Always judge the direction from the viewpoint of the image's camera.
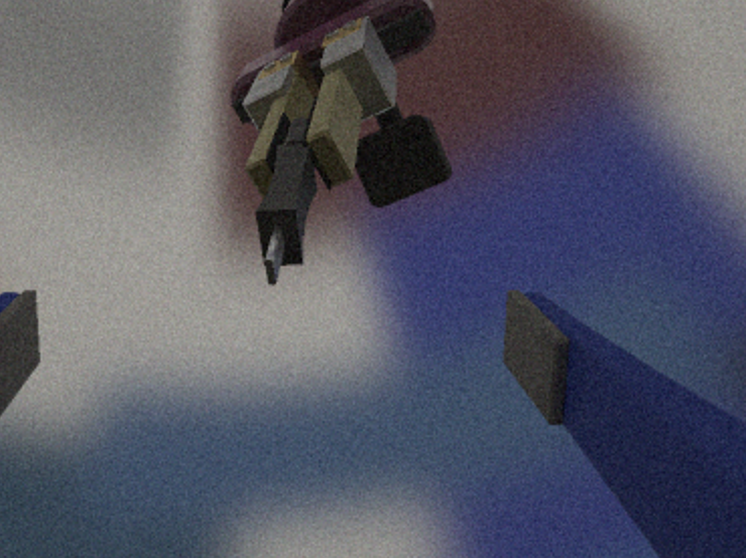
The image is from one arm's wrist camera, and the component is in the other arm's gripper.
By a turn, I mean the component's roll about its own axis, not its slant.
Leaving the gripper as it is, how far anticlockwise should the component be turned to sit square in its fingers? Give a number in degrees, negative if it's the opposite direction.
22
